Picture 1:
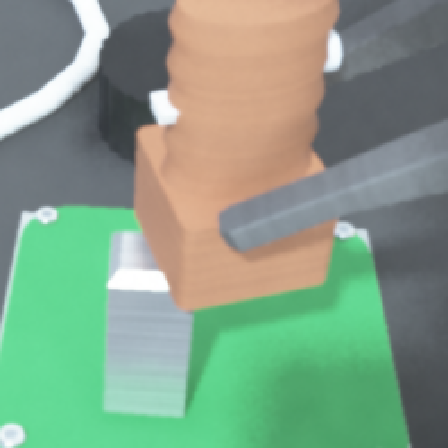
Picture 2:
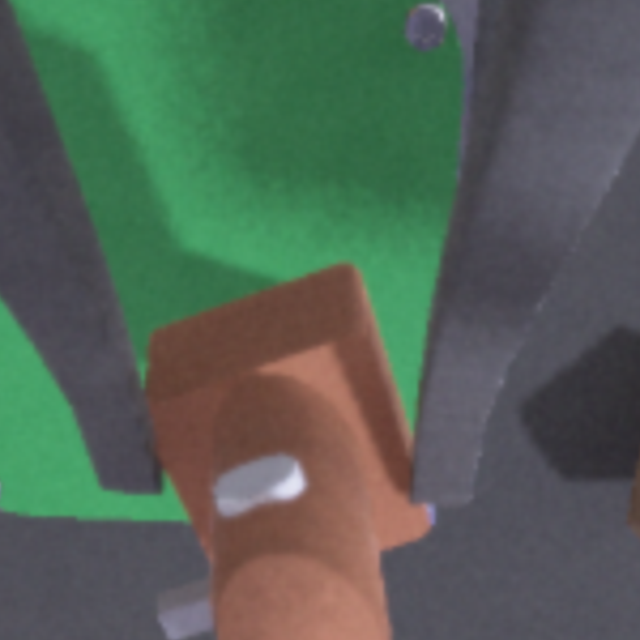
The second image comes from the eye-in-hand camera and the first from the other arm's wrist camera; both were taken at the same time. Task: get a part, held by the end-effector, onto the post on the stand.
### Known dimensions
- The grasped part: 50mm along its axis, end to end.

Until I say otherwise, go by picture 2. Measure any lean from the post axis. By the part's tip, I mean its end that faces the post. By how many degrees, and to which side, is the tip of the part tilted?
6° to the left

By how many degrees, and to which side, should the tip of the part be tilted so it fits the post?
6° to the right
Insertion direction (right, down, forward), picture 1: [0.03, 0.78, 0.62]

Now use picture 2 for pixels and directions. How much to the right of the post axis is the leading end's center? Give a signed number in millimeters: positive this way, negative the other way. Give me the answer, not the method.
-2.5

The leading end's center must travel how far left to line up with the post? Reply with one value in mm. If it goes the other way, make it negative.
-2.5
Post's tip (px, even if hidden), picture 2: (296, 479)
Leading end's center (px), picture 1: (226, 244)
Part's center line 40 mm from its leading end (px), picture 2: (299, 588)
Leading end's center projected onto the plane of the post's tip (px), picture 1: (225, 252)

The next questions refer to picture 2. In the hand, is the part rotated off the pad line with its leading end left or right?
Left
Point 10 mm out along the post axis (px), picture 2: (292, 522)
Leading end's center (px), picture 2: (286, 395)
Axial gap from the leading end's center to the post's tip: 1.7 mm
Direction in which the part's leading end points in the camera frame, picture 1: [0.04, 0.72, 0.69]
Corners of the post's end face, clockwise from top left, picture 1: (122, 231), (184, 234), (184, 274), (120, 270)
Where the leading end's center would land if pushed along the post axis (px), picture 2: (287, 388)

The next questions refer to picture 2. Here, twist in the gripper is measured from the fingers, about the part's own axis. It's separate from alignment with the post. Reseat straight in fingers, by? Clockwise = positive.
+19°

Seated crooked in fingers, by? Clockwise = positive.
-19°

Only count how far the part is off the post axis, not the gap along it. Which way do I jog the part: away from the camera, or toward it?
away

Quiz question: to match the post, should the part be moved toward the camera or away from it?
Away from it
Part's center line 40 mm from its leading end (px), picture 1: (249, 53)

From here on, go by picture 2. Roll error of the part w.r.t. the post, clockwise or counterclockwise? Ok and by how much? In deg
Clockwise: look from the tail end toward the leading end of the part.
Counterclockwise, 19 degrees

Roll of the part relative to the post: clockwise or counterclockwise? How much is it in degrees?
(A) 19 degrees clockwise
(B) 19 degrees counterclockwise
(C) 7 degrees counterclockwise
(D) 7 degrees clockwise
B
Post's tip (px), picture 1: (152, 252)

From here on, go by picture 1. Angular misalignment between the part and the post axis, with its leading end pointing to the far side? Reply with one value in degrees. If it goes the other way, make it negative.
6

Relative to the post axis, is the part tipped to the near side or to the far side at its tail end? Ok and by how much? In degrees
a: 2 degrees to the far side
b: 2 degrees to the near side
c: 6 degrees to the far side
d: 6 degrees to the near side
d
